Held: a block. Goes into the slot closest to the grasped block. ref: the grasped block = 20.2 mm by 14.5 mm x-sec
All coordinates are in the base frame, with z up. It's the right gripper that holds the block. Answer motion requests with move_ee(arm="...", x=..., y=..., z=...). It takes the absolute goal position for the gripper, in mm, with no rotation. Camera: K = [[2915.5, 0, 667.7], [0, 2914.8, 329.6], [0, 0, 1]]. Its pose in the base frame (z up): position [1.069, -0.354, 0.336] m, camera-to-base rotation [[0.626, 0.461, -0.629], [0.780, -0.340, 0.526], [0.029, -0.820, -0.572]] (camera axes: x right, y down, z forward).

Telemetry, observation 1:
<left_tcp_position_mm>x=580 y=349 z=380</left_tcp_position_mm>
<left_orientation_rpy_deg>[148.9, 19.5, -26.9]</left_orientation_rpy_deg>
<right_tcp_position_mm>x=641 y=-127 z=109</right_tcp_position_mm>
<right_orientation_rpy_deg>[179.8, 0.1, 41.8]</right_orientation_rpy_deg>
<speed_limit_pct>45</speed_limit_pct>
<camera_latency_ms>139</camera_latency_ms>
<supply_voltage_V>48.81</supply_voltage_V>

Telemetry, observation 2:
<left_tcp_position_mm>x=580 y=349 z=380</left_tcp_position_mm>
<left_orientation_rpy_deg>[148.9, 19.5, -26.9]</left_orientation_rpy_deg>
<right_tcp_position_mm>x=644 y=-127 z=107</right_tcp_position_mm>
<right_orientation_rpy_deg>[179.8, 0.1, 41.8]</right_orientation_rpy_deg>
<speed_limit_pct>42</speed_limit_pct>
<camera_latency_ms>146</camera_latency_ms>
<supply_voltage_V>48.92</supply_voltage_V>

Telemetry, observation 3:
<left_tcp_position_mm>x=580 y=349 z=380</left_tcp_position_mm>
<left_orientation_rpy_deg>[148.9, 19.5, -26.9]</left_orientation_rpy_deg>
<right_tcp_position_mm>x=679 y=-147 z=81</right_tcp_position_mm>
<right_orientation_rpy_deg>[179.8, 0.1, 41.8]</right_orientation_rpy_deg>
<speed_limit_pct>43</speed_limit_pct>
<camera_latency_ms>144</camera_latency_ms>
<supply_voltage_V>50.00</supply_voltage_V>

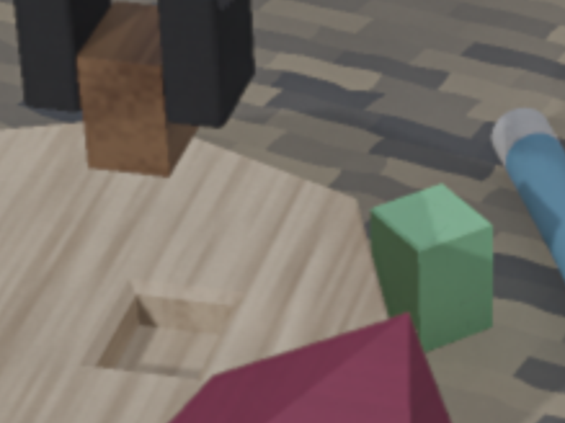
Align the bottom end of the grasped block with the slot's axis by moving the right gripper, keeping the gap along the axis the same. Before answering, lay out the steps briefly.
Now at x=679 y=-147 z=81
Move by x=-1 y=1 z=0
x: 679 - 1 = 678
y: -147 + 1 = -146
z: 81 + 0 = 81
So: move_ee(arm="right", x=678, y=-146, z=81)
